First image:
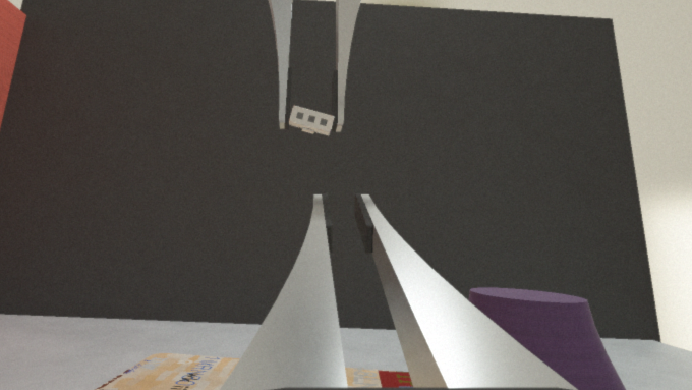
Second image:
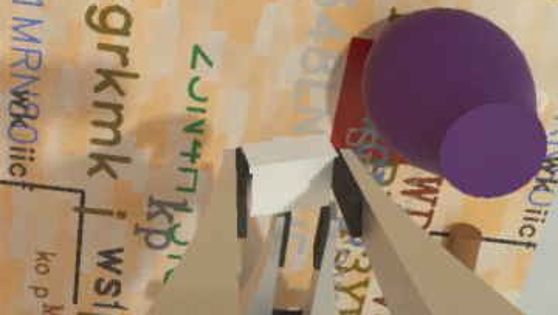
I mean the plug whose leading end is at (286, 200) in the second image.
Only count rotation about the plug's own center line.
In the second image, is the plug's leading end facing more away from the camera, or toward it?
Away

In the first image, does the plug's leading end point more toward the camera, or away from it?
Toward

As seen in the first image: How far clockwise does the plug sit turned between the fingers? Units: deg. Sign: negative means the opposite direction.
12
